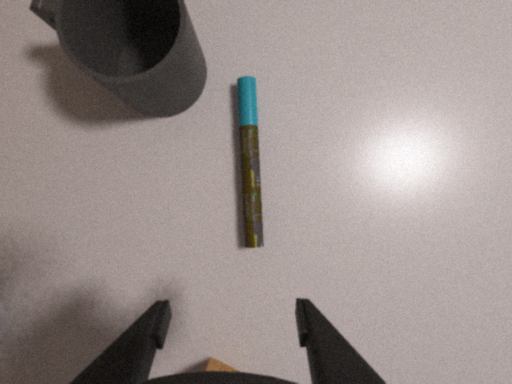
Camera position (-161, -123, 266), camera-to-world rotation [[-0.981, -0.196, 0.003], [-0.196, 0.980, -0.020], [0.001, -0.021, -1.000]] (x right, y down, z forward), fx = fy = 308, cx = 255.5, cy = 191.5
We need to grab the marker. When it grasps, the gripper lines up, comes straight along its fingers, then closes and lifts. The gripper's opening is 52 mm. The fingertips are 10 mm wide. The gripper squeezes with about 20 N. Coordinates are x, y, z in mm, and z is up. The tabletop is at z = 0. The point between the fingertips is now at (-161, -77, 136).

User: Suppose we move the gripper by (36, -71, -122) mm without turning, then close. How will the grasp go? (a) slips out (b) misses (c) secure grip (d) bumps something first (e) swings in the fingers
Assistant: d
